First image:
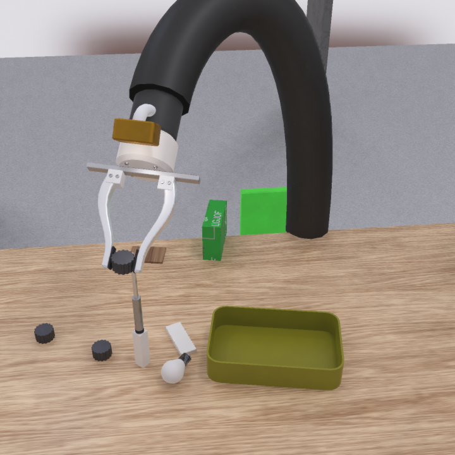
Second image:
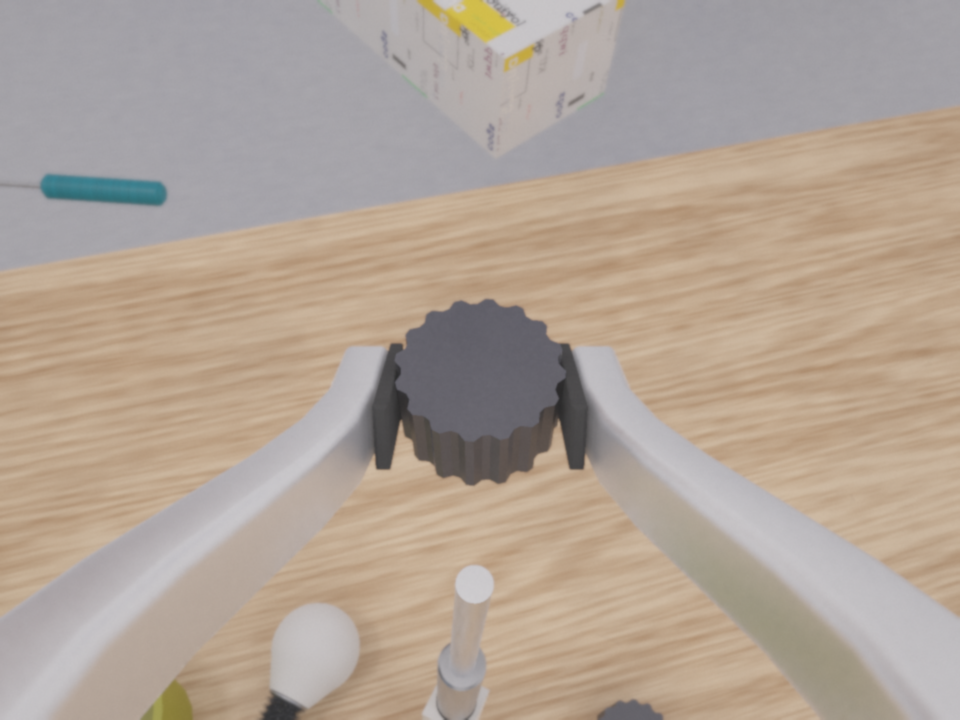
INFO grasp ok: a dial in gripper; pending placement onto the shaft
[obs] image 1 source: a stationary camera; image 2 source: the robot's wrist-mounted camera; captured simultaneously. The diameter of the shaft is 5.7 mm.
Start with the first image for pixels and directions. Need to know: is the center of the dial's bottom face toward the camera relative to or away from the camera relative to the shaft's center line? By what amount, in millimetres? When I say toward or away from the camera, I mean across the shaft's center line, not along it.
Toward, 25.5 mm
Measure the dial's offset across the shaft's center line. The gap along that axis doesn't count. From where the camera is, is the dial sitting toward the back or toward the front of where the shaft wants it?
front
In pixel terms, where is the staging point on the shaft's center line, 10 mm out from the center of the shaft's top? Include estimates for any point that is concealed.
(130, 246)
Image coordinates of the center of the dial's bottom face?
(123, 267)
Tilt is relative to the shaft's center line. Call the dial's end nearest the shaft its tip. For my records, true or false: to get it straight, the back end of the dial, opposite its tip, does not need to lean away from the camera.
False
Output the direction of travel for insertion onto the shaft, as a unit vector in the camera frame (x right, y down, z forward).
[0.00, 0.84, 0.54]
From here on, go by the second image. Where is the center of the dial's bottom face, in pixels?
(479, 414)
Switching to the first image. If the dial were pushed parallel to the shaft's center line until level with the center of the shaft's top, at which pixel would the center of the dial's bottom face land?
(123, 268)
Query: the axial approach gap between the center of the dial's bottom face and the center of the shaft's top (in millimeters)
1.1 mm
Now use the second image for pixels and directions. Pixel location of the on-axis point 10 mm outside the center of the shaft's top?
(477, 564)
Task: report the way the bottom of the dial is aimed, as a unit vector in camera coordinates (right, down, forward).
[0.00, 0.56, 0.83]
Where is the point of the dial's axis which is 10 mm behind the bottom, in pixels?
(479, 382)
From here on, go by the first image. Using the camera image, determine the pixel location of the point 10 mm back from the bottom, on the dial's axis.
(123, 260)
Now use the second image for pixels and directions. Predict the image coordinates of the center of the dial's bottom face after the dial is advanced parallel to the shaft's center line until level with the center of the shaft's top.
(479, 417)
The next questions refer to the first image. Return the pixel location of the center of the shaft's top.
(131, 253)
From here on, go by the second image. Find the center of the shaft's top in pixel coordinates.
(474, 584)
